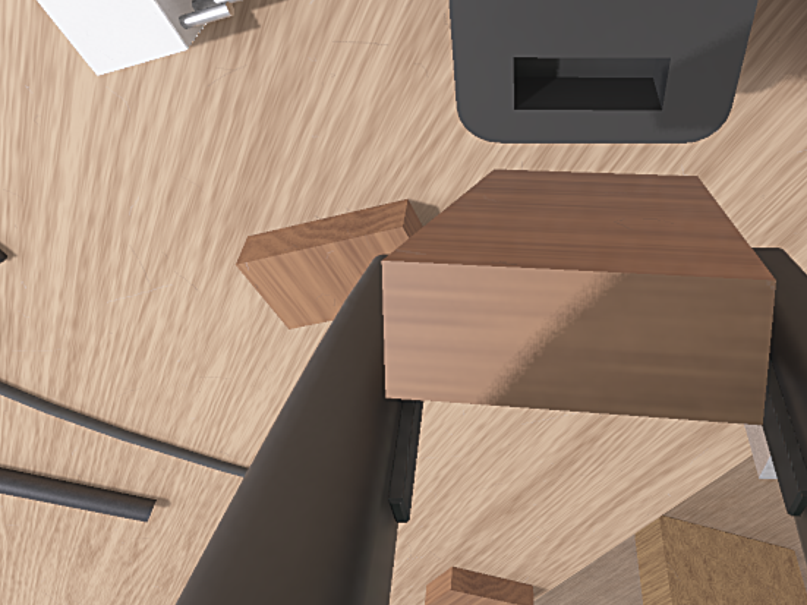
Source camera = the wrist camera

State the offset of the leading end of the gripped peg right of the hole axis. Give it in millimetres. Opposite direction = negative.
-3

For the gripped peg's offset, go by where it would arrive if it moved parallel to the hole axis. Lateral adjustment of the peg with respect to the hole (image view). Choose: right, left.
Right

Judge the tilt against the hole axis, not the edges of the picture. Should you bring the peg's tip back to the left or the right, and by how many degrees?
The left, 3°

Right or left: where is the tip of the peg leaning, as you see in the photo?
right

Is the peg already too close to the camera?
Yes

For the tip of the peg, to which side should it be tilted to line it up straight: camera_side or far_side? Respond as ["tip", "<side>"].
["tip", "camera_side"]

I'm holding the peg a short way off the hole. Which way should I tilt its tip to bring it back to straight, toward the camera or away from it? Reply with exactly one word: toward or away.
toward

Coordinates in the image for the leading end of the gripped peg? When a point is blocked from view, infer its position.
(592, 211)

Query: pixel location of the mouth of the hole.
(590, 84)

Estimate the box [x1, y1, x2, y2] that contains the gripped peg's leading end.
[493, 169, 697, 253]

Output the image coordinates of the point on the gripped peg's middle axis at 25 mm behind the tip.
(585, 251)

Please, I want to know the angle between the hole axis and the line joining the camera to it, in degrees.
32

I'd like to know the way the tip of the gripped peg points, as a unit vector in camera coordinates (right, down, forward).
[0.12, -0.20, 0.97]

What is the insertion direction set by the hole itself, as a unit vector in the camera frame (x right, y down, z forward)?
[-0.01, -0.66, 0.75]

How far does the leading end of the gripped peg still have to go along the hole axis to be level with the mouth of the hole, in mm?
45 mm

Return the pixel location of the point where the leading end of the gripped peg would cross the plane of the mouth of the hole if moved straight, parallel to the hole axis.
(575, 69)

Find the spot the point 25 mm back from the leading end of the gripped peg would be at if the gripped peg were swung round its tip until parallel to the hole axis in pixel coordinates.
(607, 335)
